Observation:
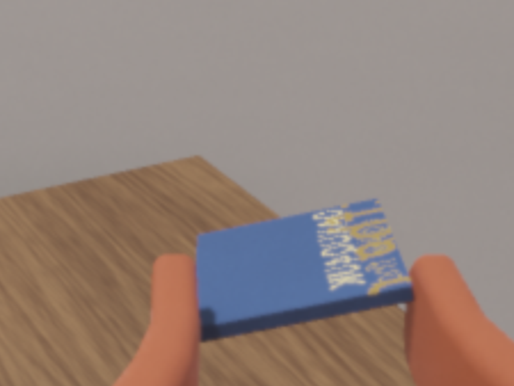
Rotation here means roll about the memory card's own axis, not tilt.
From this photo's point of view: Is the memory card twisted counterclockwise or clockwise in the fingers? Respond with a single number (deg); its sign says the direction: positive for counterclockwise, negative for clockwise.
13
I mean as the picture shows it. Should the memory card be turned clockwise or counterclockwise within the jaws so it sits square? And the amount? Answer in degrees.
Clockwise, 13°
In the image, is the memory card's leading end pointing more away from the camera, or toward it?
Away
